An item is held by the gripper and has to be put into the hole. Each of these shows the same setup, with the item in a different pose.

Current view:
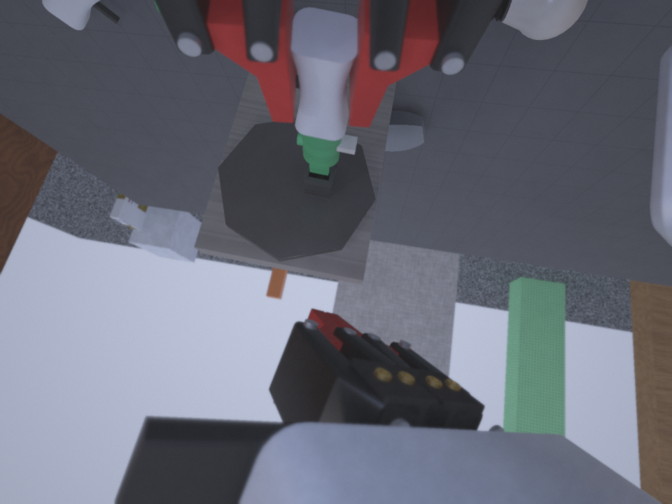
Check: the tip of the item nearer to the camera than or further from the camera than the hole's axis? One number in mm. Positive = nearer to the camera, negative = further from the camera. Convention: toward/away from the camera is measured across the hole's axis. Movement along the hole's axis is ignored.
0.3

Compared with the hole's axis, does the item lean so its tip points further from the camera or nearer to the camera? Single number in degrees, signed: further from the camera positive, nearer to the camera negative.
0
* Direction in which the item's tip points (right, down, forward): [-0.06, 0.26, 0.96]

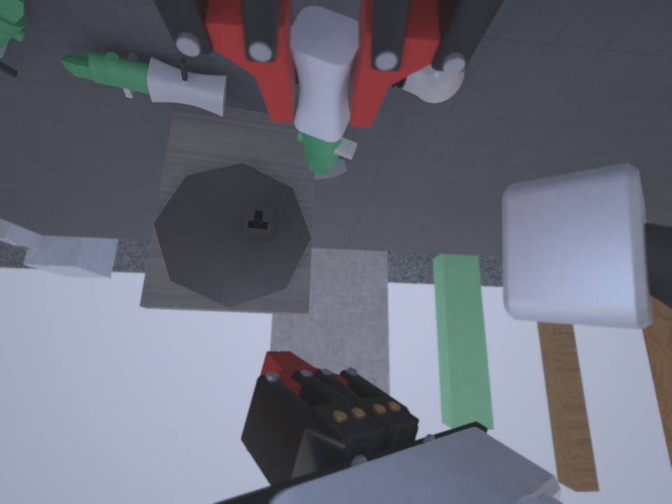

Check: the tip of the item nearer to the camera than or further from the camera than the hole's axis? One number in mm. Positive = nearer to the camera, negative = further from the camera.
-21.2
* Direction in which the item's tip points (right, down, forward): [-0.07, 0.26, 0.96]

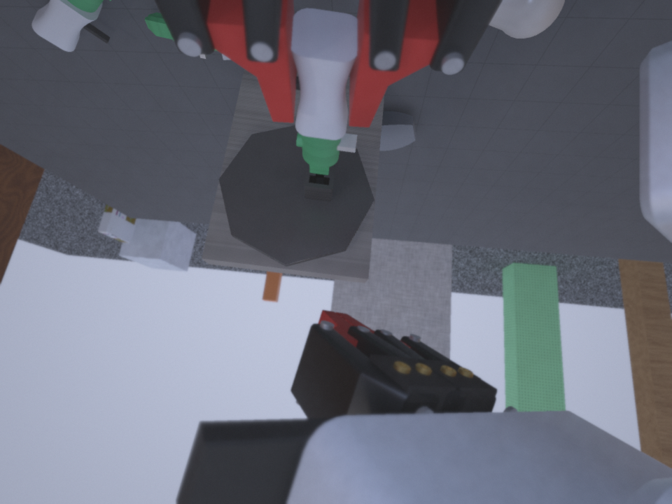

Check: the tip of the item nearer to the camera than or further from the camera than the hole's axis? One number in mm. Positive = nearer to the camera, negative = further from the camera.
0.3

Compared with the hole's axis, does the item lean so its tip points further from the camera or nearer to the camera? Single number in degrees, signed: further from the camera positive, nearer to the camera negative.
0
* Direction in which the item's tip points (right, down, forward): [-0.07, 0.26, 0.96]

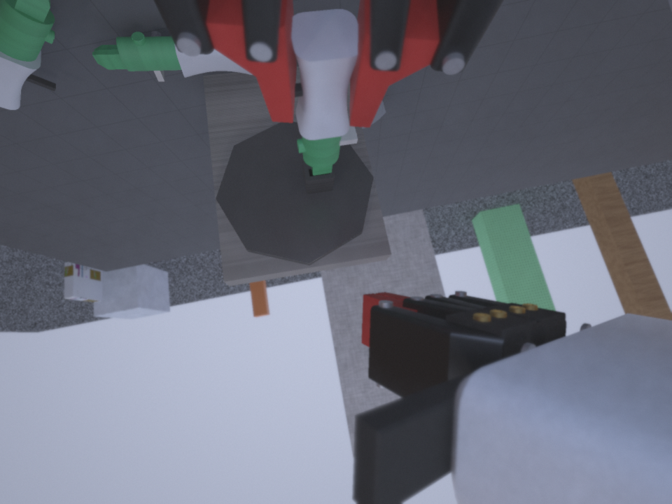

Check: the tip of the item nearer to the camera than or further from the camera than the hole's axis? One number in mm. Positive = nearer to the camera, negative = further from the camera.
3.4

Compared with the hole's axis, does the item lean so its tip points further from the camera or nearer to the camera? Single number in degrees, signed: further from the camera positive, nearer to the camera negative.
0
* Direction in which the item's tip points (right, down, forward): [-0.07, 0.26, 0.96]

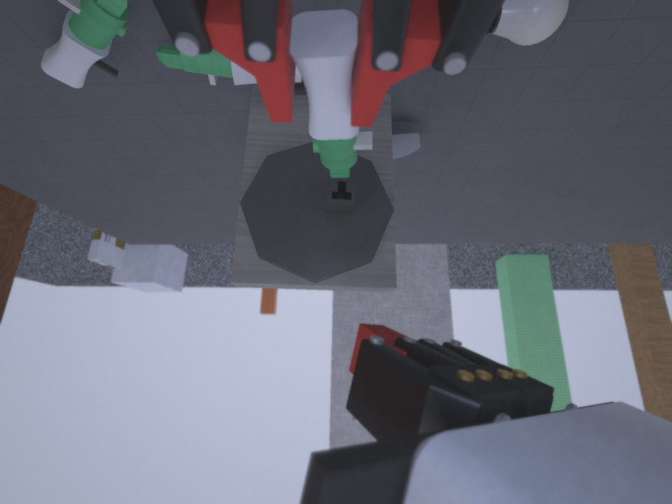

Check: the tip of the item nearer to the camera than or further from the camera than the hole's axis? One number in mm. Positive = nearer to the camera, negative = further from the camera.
-3.3
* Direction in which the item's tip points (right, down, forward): [0.08, 0.30, 0.95]

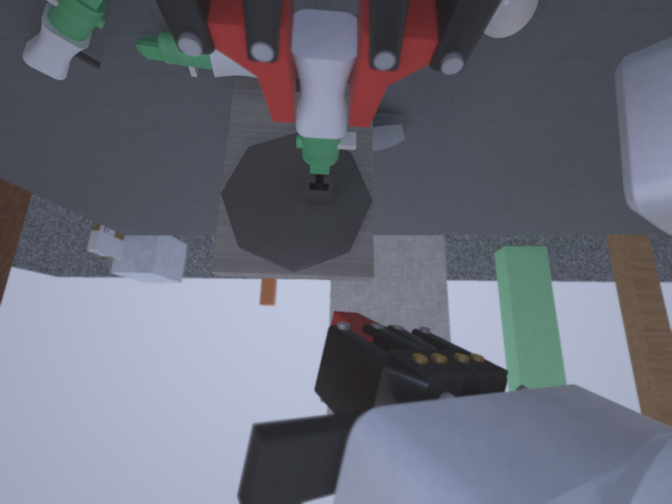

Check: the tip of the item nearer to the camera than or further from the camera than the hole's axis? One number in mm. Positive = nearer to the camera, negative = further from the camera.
0.0

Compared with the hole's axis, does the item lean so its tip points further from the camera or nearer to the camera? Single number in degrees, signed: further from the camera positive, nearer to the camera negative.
0
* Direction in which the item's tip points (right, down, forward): [-0.07, 0.26, 0.96]

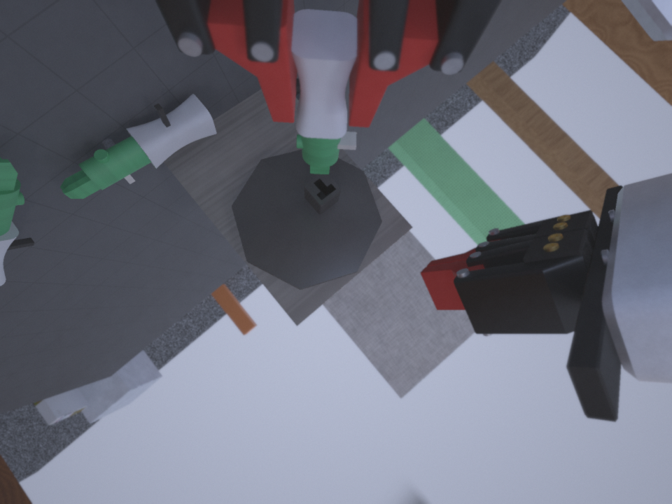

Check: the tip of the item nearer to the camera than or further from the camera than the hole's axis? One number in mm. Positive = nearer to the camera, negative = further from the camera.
-2.6

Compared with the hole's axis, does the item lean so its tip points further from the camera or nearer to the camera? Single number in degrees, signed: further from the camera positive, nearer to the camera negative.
-2
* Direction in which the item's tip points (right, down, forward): [-0.07, 0.26, 0.96]

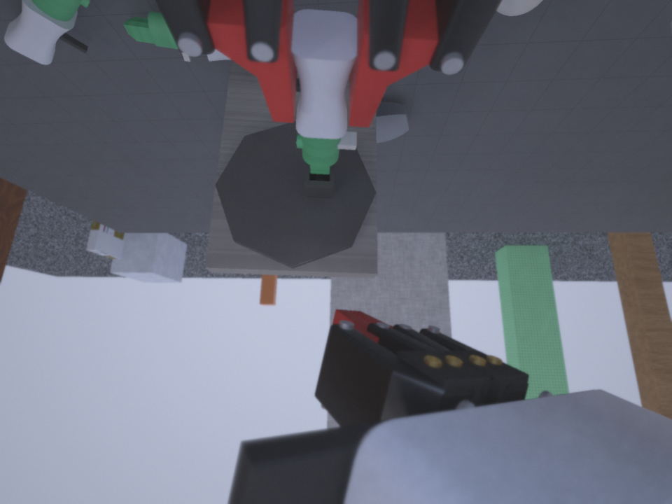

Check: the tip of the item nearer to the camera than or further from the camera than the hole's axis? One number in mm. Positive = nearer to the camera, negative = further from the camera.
-0.3

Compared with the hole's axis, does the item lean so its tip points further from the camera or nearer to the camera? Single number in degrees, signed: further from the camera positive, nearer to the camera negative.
0
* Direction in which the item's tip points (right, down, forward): [-0.06, 0.26, 0.96]
